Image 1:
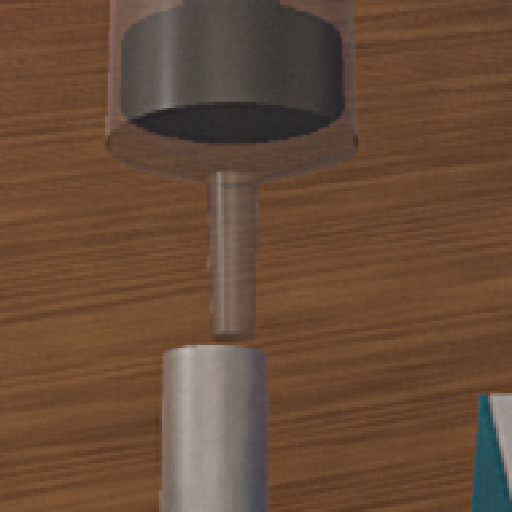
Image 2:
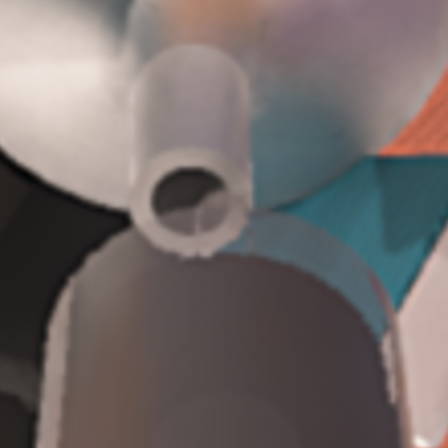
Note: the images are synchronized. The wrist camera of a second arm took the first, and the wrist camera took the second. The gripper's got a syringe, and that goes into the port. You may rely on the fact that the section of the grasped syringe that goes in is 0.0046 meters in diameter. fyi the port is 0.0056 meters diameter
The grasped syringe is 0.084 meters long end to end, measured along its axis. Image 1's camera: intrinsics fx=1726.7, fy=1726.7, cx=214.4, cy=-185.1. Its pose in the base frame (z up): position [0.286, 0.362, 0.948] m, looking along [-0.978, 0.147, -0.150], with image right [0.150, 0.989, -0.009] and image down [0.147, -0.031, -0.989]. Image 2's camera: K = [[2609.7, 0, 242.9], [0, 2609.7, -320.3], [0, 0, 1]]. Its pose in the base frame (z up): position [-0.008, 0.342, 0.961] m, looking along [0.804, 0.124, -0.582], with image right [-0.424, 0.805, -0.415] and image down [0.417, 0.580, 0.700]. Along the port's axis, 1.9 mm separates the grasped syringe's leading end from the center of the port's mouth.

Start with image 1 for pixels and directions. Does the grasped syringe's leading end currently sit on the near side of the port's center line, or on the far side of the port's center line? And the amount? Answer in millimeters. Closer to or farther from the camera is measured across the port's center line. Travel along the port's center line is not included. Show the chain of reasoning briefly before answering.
Image 1: tip at (233, 337), port at (214, 356)
Image 2: tip at (223, 213), port at (190, 201)
Let g be the gap along the axis, d the offset away from image 1's camera, and s the offset to the right in image 1
s ≈ 1.5 mm
In image 1 it looks 1.5 mm out along the axis: 0.98 g - 0.21 d = 1.5
In image 2 it looks 2.3 mm across the axis (right is positive): 0.67 d + 0.75 s = 2.3
Solving: g = 1.9 mm, d = 1.8 mm
So: Far side, 1.8 mm
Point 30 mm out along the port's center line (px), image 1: (214, 18)
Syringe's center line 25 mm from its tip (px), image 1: (232, 57)
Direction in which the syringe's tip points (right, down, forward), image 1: [0.00, 0.87, -0.49]
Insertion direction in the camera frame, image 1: [0.00, 0.87, -0.49]
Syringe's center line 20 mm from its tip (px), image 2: (225, 391)
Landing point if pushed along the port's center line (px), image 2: (223, 198)
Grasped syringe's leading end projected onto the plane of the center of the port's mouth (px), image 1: (233, 360)
